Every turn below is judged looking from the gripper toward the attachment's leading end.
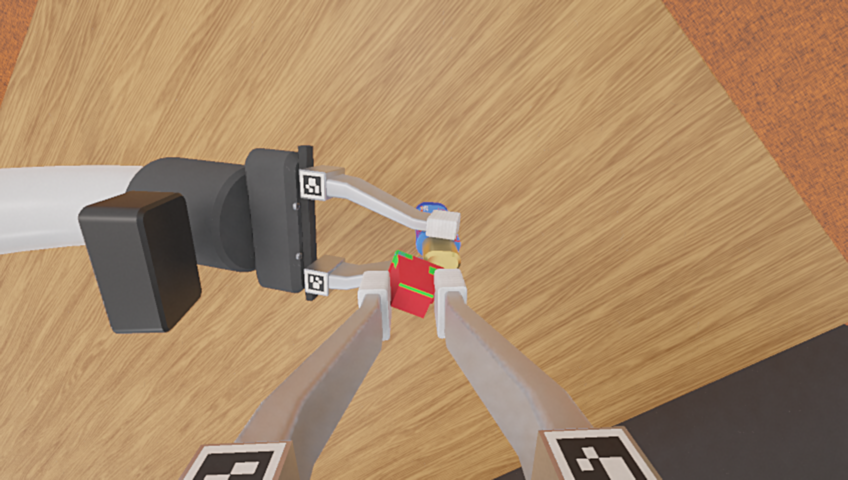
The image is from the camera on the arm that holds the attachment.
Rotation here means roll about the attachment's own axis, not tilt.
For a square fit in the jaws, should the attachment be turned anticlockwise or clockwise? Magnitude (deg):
22.4° anticlockwise
